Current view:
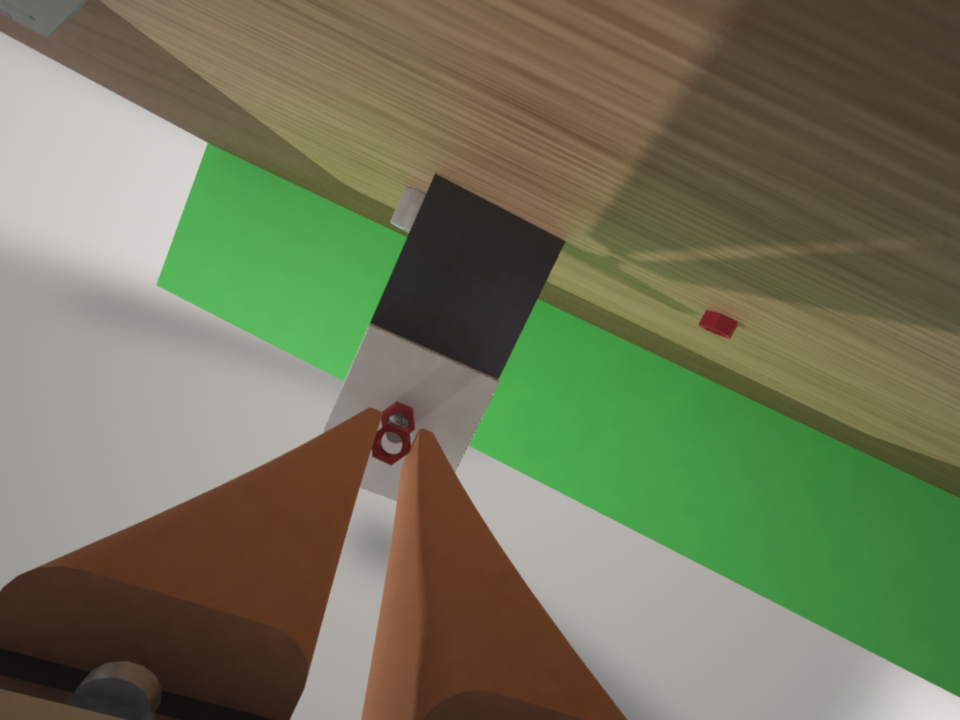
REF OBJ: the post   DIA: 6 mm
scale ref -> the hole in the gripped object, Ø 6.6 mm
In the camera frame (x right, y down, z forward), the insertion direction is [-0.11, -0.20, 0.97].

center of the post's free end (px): (395, 434)
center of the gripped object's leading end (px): (393, 441)
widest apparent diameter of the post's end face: 21 px
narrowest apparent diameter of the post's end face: 19 px
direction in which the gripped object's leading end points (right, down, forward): [0.02, 0.03, 1.00]
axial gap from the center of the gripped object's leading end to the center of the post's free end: 3.4 mm
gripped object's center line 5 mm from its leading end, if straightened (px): (392, 448)
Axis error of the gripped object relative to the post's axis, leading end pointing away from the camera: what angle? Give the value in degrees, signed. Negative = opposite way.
12
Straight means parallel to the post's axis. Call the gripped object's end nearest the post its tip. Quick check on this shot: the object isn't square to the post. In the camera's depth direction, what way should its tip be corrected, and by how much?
Toward the camera, 12°
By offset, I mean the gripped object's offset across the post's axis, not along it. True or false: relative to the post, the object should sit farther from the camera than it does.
False
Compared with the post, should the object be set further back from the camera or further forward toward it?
Further forward
